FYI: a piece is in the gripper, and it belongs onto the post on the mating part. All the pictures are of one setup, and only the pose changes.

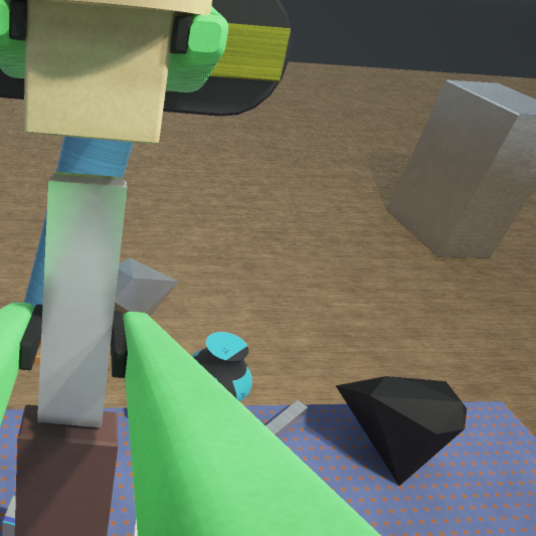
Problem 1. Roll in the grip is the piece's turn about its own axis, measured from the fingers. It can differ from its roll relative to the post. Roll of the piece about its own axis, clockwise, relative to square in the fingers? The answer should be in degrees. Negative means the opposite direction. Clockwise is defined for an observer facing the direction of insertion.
0
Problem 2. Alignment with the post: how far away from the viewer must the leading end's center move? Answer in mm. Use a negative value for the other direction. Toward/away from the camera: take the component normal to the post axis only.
0.0
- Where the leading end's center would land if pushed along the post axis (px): (88, 175)

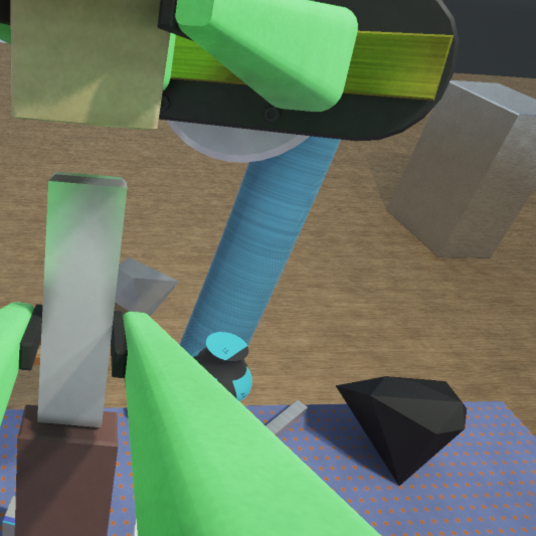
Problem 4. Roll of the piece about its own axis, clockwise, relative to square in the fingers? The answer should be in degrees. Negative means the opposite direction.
-21
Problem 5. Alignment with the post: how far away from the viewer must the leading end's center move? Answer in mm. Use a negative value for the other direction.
5.4
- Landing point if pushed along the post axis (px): (81, 182)

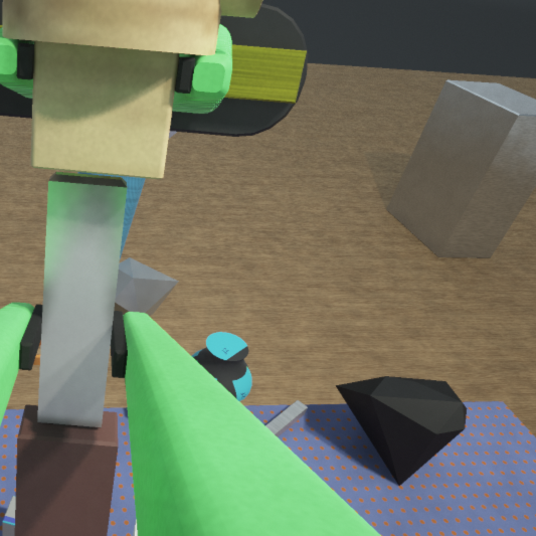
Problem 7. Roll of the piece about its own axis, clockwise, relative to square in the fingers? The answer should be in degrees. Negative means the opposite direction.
0
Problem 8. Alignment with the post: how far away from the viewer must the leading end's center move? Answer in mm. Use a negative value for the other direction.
0.6
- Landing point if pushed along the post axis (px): (97, 177)

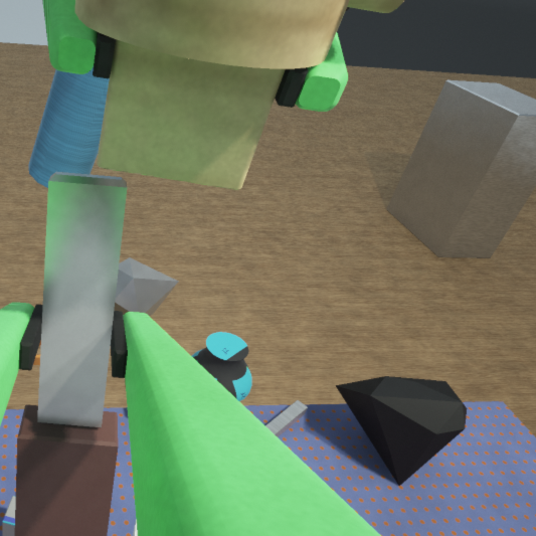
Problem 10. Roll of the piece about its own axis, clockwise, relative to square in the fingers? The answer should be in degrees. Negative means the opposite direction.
1
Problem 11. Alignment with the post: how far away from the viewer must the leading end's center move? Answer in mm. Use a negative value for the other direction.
8.5
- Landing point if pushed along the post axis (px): (163, 194)

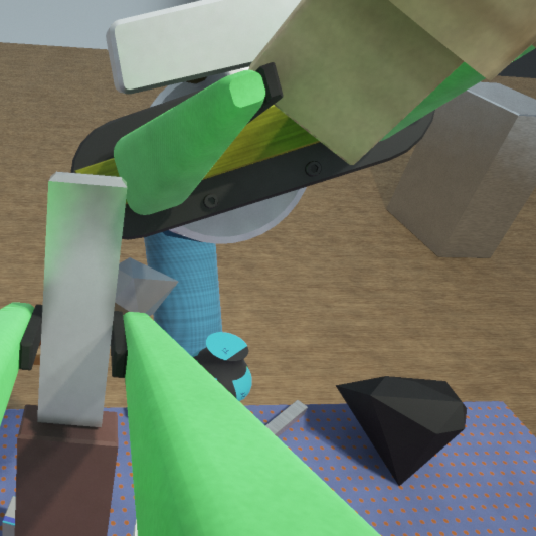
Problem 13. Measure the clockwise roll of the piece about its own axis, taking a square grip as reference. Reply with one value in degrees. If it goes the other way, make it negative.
34
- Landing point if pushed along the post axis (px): (281, 194)

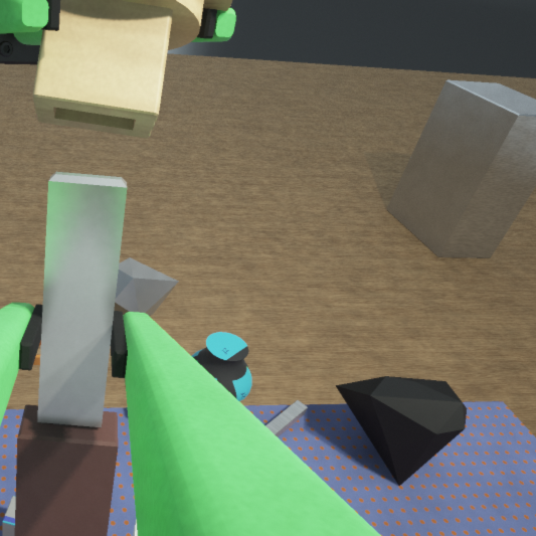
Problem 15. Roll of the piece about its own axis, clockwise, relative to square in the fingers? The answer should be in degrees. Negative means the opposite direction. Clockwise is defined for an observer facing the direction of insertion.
26
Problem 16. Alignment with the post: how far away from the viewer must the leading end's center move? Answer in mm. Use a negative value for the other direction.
-7.4
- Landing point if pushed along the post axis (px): (90, 167)

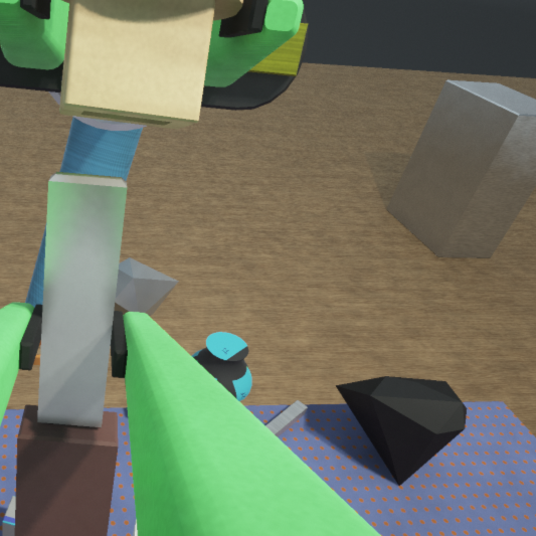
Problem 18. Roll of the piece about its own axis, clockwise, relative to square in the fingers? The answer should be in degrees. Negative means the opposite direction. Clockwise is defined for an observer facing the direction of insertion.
-7
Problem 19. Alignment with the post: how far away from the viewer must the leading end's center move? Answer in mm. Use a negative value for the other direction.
0.0
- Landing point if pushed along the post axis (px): (119, 178)

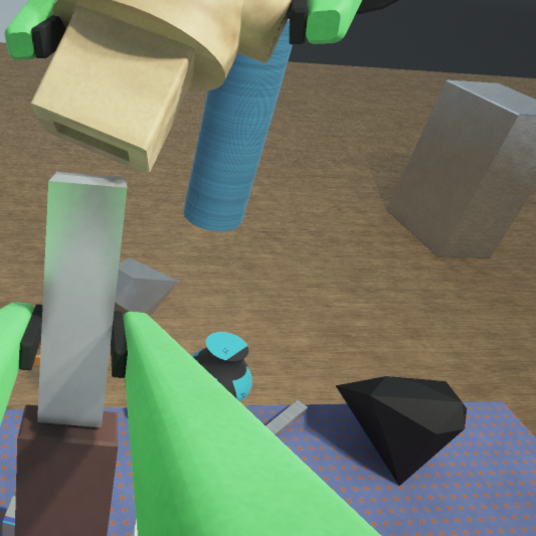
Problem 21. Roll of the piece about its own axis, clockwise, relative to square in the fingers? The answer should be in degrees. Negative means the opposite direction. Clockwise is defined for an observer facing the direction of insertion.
-8
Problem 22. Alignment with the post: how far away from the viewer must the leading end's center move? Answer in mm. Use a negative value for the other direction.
-3.2
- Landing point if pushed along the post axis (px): (88, 171)
